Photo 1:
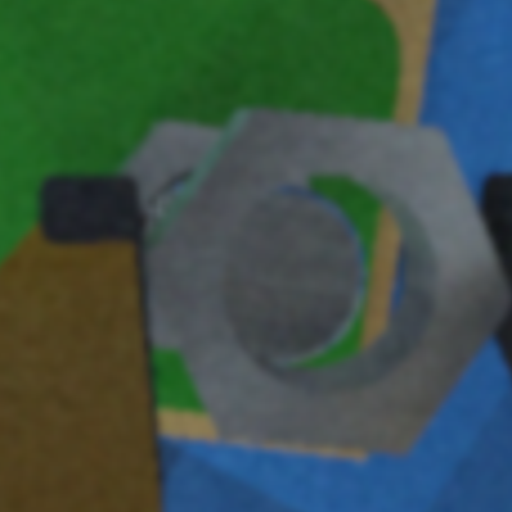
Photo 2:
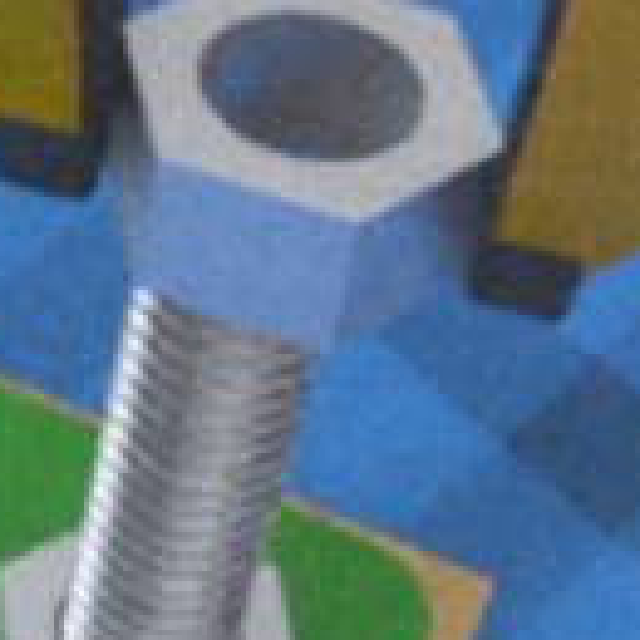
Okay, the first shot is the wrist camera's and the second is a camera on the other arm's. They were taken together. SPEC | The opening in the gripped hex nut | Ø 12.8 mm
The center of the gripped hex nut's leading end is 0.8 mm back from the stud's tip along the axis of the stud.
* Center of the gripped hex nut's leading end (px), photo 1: (307, 268)
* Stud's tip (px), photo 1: (279, 276)
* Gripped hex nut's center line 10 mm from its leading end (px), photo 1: (331, 283)
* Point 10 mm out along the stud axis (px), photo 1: (305, 289)
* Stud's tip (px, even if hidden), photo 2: (249, 227)
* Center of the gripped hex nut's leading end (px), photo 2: (283, 219)
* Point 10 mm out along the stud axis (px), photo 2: (281, 95)
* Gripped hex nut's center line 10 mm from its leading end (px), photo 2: (311, 86)
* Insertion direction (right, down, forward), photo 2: [-0.15, 0.74, 0.65]
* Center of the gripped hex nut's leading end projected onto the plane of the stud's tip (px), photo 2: (280, 229)
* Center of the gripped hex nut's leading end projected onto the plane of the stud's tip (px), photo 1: (305, 267)
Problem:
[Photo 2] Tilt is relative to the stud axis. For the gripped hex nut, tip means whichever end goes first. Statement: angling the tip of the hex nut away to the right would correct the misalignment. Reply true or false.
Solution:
false
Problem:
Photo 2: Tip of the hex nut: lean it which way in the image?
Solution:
Left
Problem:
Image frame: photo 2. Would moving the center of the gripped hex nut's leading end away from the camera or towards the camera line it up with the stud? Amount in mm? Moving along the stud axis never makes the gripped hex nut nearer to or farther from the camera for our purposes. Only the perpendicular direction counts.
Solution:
Towards, 0.5 mm
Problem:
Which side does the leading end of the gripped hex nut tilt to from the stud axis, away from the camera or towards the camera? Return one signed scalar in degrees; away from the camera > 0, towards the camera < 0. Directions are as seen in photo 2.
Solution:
1
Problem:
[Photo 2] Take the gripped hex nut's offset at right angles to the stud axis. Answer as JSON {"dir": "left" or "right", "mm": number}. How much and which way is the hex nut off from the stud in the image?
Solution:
{"dir": "right", "mm": 1.8}
